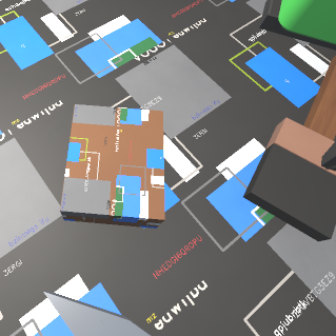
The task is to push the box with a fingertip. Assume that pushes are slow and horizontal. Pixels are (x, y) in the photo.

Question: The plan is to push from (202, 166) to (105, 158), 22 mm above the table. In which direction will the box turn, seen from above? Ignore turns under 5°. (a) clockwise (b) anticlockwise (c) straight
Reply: c
